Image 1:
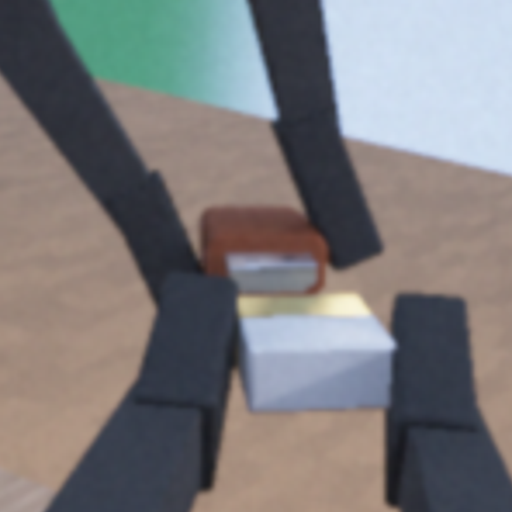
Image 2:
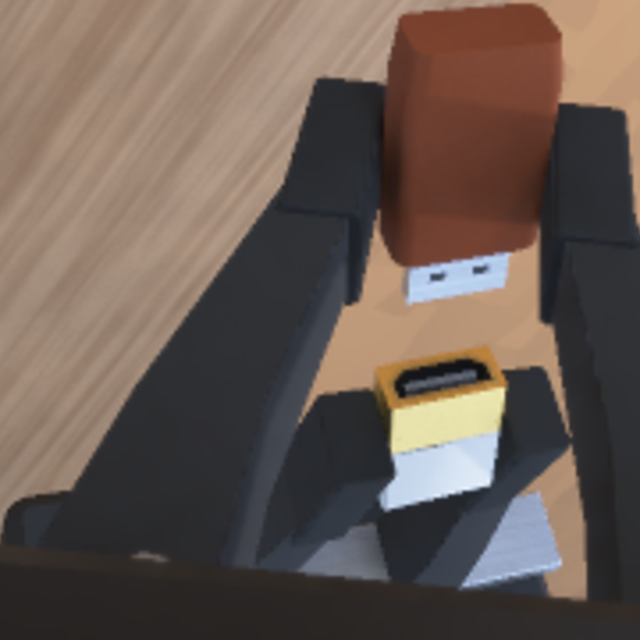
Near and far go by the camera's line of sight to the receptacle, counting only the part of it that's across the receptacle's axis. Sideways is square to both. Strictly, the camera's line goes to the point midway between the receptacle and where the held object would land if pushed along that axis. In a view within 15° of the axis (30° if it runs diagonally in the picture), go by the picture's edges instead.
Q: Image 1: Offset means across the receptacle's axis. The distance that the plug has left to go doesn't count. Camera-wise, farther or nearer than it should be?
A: Nearer
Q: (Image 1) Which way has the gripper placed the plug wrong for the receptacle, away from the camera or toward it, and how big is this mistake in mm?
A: Toward the camera, 2 mm.
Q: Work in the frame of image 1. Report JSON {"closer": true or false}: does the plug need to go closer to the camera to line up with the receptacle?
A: {"closer": false}
